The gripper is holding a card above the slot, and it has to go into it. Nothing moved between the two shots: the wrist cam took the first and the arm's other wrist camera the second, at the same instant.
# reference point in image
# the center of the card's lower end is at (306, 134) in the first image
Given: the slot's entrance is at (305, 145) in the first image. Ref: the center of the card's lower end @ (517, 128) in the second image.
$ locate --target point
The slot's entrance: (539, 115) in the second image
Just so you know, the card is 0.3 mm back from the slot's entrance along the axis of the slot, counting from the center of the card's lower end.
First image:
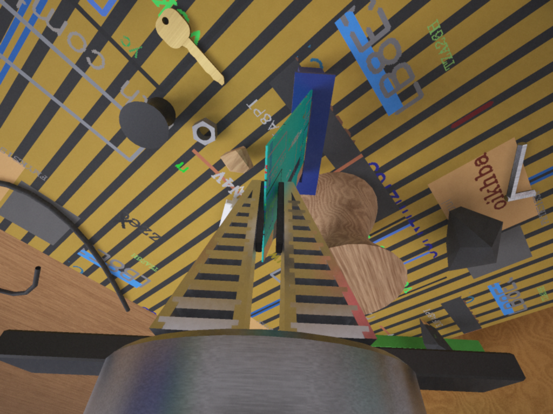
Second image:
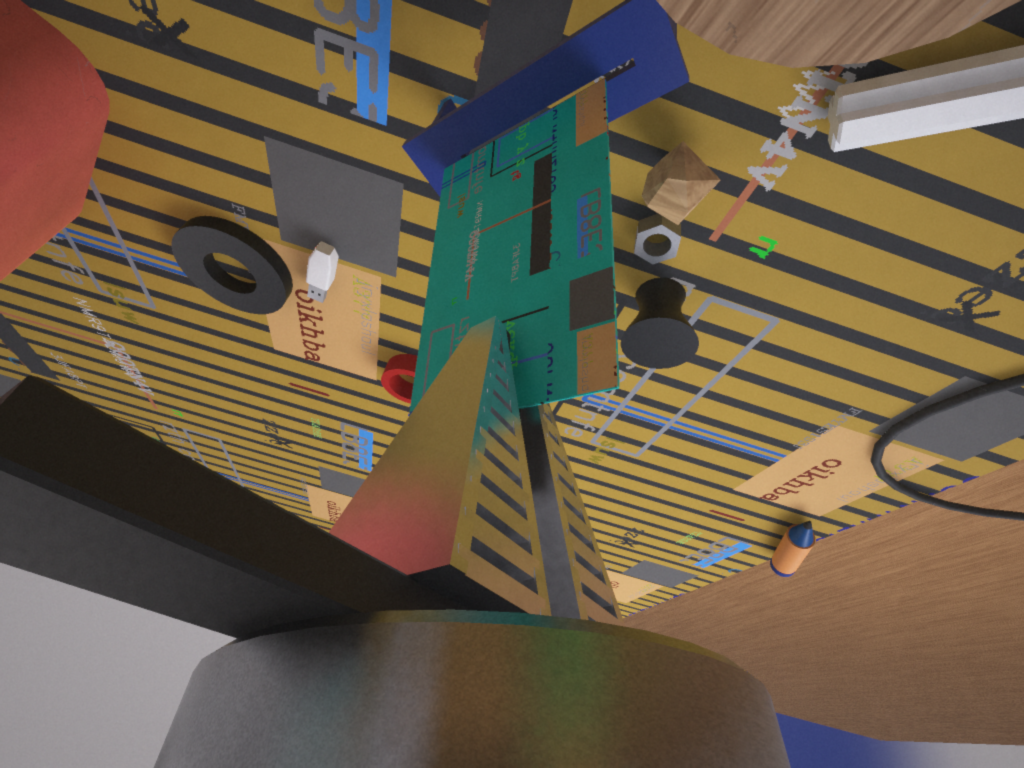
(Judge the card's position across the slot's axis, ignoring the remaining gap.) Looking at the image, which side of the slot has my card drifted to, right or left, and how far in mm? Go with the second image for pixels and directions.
Left, 4 mm

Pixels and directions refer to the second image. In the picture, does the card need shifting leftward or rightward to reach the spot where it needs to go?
It needs shifting rightward.

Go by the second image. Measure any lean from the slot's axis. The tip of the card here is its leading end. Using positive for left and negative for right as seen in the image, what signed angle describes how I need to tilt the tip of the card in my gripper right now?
-12°

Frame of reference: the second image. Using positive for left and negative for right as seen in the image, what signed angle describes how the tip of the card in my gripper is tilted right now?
12°

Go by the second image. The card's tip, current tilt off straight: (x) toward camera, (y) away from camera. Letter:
x

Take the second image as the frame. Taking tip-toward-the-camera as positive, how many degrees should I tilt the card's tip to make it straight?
-9 degrees

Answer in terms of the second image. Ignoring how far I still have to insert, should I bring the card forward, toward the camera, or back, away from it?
I should bring it forward.

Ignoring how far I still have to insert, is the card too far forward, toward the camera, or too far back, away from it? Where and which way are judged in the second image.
It's too far back.
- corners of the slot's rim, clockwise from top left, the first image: (309, 102), (312, 102), (301, 181), (299, 181)
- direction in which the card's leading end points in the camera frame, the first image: [0.27, -0.55, 0.79]
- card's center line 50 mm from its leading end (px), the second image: (508, 273)
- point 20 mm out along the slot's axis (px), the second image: (526, 153)
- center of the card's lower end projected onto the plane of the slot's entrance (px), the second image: (517, 128)
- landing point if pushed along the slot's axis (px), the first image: (306, 134)
